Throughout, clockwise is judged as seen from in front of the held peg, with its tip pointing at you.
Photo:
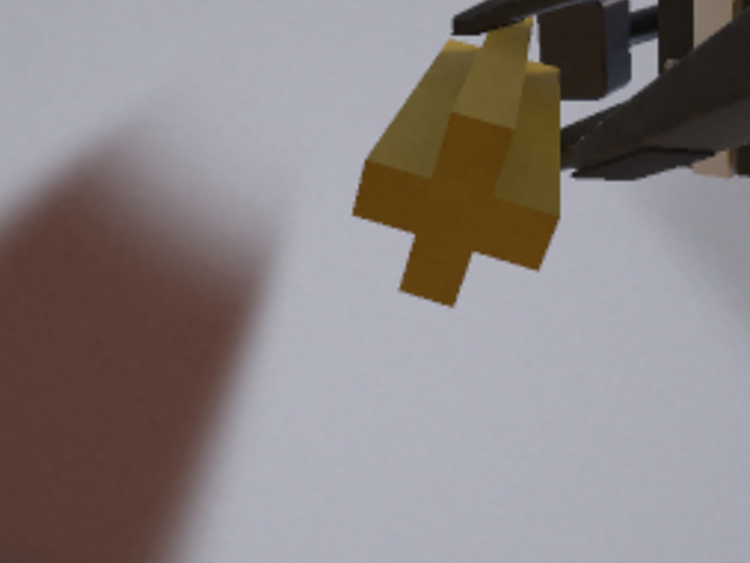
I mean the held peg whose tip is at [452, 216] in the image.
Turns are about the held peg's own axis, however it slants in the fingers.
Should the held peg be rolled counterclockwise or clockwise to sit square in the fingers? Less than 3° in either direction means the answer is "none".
counterclockwise
